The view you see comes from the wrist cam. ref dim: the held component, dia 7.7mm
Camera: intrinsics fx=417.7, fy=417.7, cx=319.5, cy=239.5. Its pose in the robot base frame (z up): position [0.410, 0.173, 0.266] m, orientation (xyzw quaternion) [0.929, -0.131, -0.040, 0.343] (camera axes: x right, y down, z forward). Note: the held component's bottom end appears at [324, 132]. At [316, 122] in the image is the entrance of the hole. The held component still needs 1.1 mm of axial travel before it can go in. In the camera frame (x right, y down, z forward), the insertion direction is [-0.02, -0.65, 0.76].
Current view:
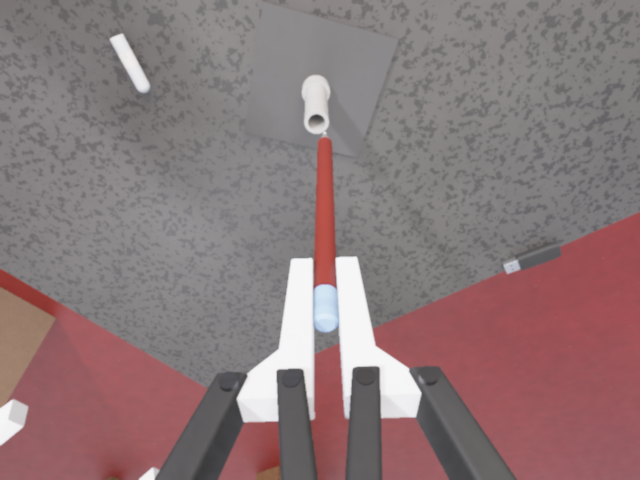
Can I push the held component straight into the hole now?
No. Tilt the held component's tail end 3 degrees to the far side, pivoting on its leading end. Shift the held component 4.3 mm left and 5.5 mm to the near side. Then push it straight in.

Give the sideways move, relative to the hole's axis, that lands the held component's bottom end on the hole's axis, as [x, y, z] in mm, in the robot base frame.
[-2.8, 6.4, 0.0]

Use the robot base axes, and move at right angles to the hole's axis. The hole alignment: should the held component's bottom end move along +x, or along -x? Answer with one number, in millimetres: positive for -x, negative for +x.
+2.8

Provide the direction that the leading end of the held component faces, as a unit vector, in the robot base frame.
[0.01, -0.06, -1.00]

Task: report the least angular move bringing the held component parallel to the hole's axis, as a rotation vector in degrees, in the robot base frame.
[3, 0, 0]

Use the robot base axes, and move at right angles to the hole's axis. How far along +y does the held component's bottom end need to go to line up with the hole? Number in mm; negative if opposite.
+6.4

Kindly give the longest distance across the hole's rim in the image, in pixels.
17 px

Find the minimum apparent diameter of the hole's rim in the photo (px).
16 px

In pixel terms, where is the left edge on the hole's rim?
[307, 122]

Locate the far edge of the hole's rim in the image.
[316, 130]

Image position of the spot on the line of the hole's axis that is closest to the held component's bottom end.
[316, 123]
